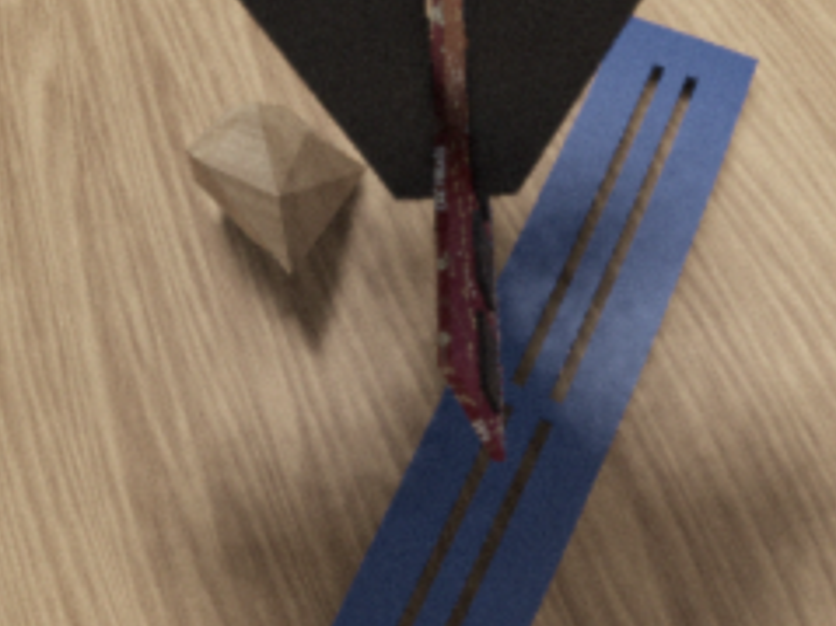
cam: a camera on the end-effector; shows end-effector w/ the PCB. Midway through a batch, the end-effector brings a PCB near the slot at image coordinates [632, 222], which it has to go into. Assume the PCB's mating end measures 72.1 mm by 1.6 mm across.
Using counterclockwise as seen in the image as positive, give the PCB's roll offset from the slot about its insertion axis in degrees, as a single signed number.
27

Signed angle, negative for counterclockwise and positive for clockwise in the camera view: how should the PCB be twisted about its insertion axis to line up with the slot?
27°

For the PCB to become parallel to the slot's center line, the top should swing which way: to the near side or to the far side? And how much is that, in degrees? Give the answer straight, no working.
3 degrees to the near side

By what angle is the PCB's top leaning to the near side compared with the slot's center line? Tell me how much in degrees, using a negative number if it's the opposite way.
-3

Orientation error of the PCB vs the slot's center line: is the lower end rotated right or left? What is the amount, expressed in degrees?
6 degrees right

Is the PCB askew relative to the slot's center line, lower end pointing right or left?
right

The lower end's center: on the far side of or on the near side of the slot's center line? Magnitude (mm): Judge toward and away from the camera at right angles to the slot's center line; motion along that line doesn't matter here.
15.1 mm to the near side

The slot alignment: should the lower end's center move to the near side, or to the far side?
far side
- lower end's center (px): (488, 231)
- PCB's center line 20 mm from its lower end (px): (463, 154)
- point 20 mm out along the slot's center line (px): (643, 164)
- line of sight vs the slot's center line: 29 degrees
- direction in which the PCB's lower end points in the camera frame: [0.20, 0.35, 0.91]
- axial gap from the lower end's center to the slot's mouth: 22.6 mm
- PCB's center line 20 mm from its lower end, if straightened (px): (479, 161)
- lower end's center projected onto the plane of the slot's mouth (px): (496, 290)
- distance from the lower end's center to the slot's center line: 28.0 mm
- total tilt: 7 degrees
